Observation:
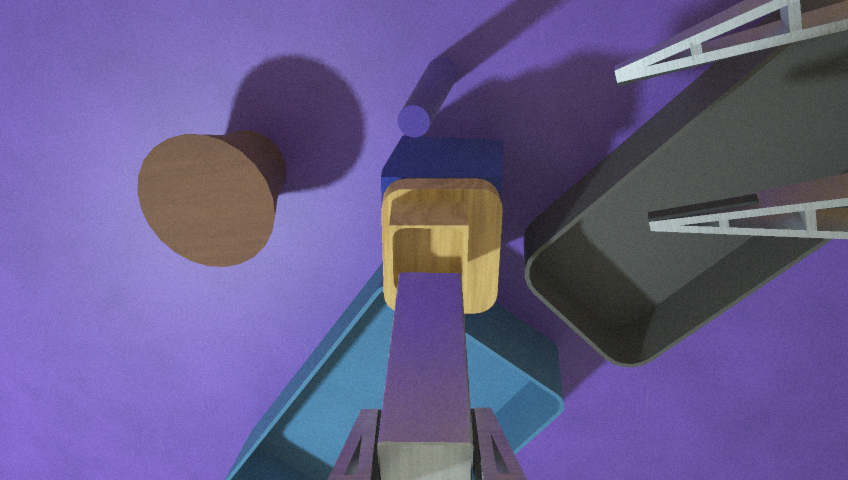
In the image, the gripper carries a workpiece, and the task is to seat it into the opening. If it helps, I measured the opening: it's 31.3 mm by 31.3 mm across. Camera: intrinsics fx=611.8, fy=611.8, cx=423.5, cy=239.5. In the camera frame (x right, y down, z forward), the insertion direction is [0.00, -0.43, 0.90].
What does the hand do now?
It's lined up and straight, so guide it straight in.
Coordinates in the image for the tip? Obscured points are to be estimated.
[430, 299]
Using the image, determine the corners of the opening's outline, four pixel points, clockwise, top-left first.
[392, 228], [465, 228], [463, 291], [393, 291]
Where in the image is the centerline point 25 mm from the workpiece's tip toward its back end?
[429, 336]
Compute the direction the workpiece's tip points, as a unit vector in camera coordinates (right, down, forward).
[0.02, -0.43, 0.90]
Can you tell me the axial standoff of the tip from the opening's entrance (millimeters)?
36
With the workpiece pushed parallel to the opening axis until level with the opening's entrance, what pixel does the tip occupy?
[429, 256]
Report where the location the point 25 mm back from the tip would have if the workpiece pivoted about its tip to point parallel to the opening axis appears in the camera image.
[431, 336]
